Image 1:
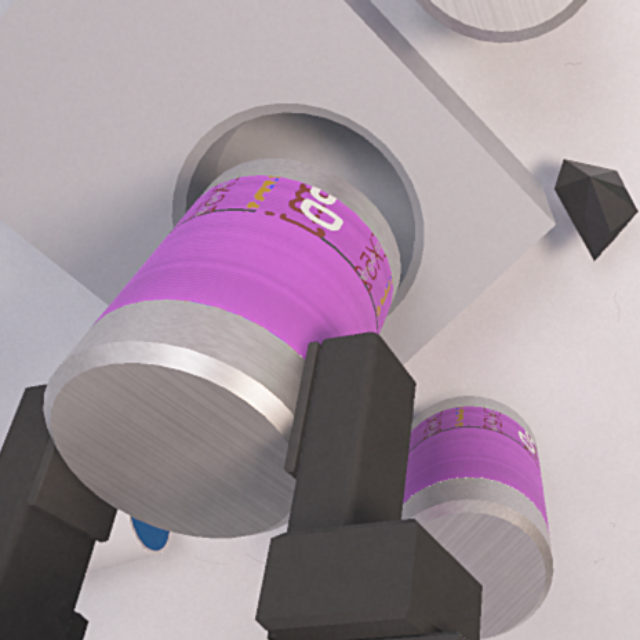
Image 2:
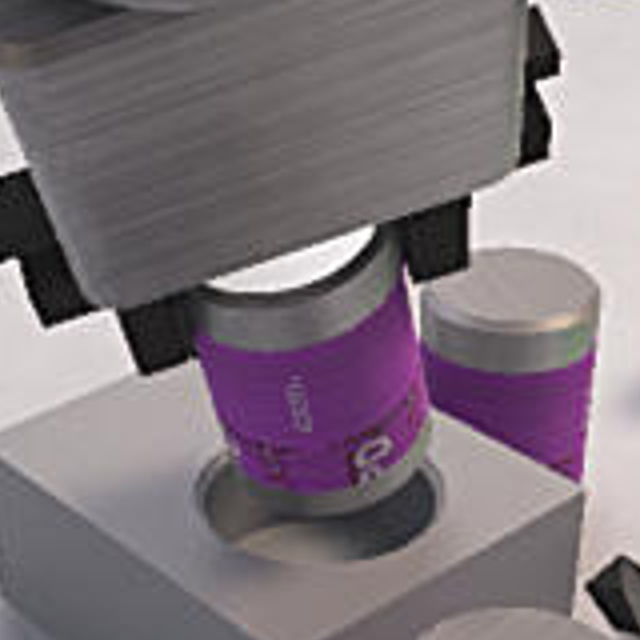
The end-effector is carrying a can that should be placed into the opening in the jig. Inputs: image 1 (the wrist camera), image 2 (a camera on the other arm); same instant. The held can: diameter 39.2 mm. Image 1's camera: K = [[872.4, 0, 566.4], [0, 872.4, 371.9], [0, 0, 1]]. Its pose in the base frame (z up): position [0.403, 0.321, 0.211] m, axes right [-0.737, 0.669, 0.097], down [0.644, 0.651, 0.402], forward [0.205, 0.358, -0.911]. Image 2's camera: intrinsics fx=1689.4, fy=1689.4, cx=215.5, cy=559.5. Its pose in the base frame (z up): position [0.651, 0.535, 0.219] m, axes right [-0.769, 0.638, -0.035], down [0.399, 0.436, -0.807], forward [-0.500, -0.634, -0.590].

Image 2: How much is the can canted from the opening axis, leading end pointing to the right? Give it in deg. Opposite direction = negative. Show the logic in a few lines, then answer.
Leading end at (331, 443)
30 mm back along its center line: (304, 334)
If it were straight, that would be at (332, 304)
The difference has a component of 27.8 px to the left
At about 5.5 px/mm, that's 27.8 / 5.5 = 5.1 mm
Its rear end leans asin(5.1 / 30) = 10° that way, so its leading end points to the right
=> 10
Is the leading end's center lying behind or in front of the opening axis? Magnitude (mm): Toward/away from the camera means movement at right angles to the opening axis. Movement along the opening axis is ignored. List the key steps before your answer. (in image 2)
Image 2: leading end at (331, 443), opening at (319, 490)
Image 1: leading end at (302, 247), opening at (300, 230)
Let g be the gap along the axis, d the offset away from image 2's camera, and s the offset to the right in image 2
s ≈ 2.3 mm
In image 2 it looks 9.1 mm out along the axis: 0.83 g + 0.56 d = 9.1
In image 1 it looks 2.5 mm out along the axis: 0.31 g - 0.74 d - 0.59 s = 2.5
Solving: g = 11.3 mm, d = -0.5 mm
=> In front, 0.5 mm
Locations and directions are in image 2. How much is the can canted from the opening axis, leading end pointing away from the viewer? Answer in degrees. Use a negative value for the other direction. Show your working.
If it were straight, the can would be seen about 58° from end-on
It's seen about 43° from end-on
Its rear end leans 58 - 43 = 15° toward the viewer, so its leading end points away from the viewer
=> 15
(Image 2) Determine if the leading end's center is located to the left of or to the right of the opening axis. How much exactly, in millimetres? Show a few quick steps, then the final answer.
Leading end at (331, 443), opening at (319, 490)
Gap along the axis ≈ 11.3 mm
Pushed straight in, it lands at (331, 491)
Its miss has a component of 11.7 px to the right
Scale that way ≈ 5.05 px/mm
Offset = 11.7 / 5.05 = 2.3 mm
=> Right, 2.3 mm
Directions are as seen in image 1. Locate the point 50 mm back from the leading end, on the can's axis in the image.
(198, 423)
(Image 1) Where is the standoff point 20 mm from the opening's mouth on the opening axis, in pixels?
(281, 257)
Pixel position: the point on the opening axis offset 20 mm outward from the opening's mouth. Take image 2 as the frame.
(319, 403)
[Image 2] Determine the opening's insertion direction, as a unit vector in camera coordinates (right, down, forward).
[0.04, 0.81, 0.59]
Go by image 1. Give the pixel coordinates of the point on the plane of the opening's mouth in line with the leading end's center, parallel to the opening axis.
(312, 232)
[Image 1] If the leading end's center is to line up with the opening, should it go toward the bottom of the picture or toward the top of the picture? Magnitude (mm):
Up, 0.5 mm
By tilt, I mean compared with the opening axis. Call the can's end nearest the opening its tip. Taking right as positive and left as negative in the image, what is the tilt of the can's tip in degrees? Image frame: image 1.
10°
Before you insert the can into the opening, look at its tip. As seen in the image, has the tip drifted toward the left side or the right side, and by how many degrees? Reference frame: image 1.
The right side, 10 degrees
